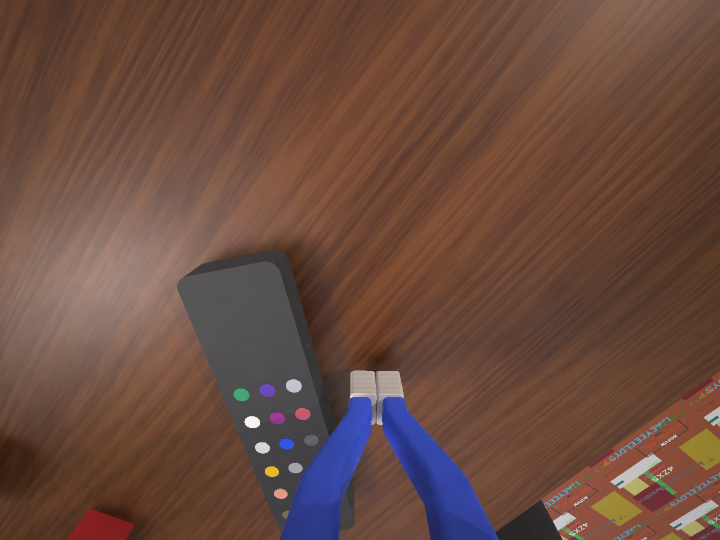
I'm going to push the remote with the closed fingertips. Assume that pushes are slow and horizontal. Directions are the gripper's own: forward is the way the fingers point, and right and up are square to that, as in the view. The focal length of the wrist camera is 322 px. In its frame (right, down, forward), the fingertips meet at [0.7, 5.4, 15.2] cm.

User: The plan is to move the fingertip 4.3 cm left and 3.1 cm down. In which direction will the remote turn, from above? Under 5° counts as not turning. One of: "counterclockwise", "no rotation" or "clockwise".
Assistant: clockwise

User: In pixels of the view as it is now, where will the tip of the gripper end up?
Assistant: [286, 434]
